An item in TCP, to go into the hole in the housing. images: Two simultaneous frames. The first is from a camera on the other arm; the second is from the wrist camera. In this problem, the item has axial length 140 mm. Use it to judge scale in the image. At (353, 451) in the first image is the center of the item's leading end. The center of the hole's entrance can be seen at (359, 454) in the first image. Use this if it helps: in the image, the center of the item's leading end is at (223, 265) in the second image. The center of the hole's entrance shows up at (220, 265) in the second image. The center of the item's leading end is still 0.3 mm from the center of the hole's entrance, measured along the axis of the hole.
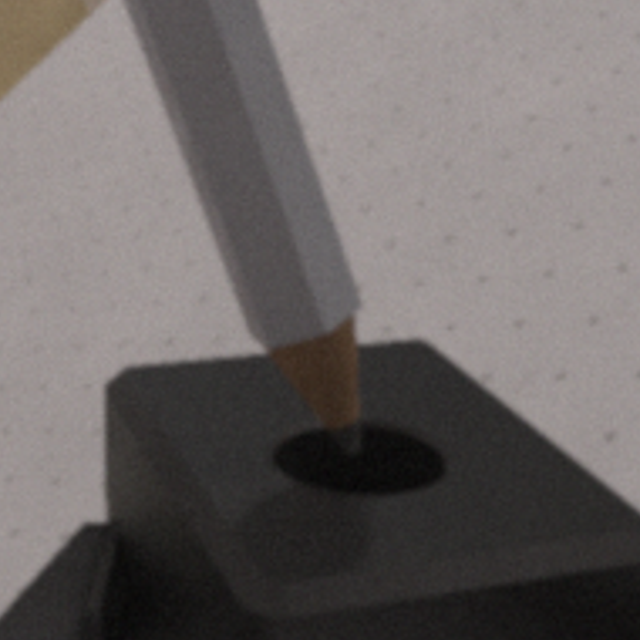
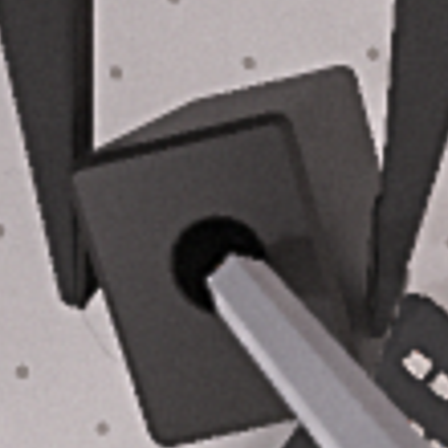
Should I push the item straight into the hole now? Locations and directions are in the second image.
Not yet. Tilt the item's tail end 21.2 degrees left and 4.5 degrees up in the image, pivoting on its leading end. Then push it straight in.
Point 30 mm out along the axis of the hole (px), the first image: (388, 31)
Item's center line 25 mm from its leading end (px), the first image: (235, 124)
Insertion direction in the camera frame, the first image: [-0.04, 0.90, 0.42]
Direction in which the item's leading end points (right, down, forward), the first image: [0.33, 0.87, 0.37]
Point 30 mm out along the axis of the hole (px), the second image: (174, 314)
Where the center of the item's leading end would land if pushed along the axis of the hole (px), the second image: (224, 265)
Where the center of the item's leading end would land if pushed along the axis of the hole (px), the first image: (352, 455)
